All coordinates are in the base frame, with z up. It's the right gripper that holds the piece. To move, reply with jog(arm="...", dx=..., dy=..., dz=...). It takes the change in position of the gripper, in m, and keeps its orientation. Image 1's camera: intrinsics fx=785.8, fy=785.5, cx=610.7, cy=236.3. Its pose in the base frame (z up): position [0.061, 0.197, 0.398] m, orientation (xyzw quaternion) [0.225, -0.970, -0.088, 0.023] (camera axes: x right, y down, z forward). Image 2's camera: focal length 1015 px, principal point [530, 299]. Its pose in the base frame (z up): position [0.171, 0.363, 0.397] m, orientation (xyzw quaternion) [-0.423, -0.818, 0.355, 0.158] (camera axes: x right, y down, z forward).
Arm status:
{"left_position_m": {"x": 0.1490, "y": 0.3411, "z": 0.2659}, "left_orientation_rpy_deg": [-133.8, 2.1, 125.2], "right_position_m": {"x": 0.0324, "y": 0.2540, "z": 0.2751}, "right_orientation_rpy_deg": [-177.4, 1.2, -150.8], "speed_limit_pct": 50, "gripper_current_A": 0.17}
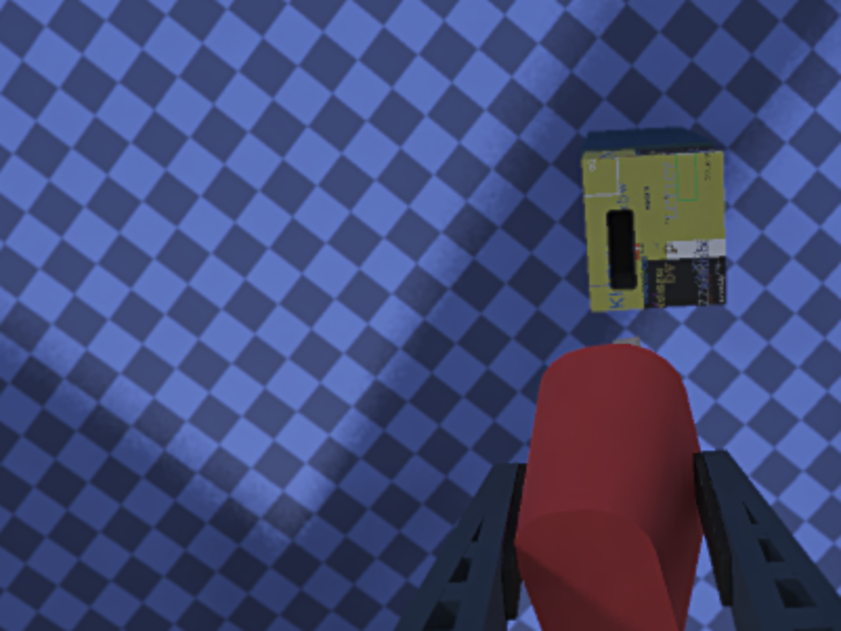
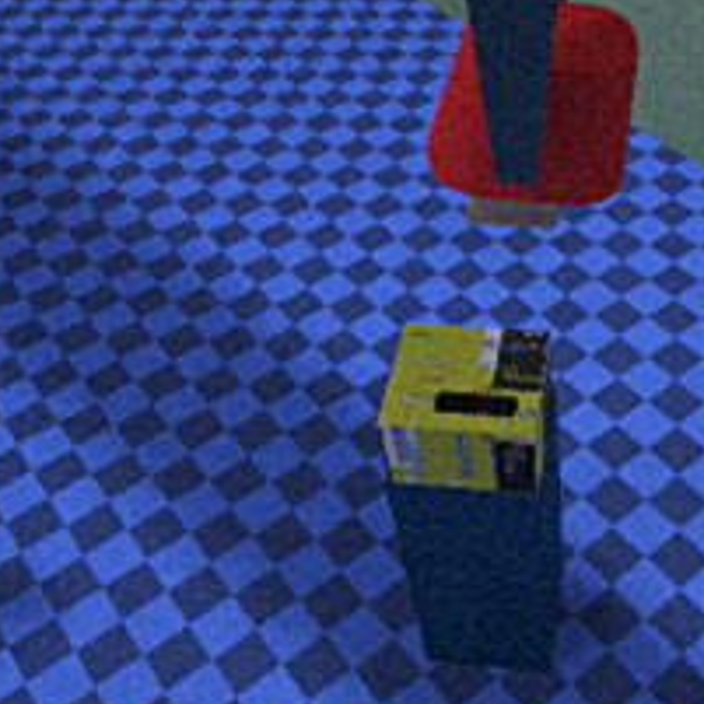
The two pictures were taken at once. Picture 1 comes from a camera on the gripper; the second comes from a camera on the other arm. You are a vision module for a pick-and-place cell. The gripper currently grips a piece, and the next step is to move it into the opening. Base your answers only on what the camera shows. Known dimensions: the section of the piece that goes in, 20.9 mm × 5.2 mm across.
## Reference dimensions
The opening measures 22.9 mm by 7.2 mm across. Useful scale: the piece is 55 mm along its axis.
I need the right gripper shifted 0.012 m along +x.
jog(arm="right", dx=0.0120, dy=0.0000, dz=0.0000)
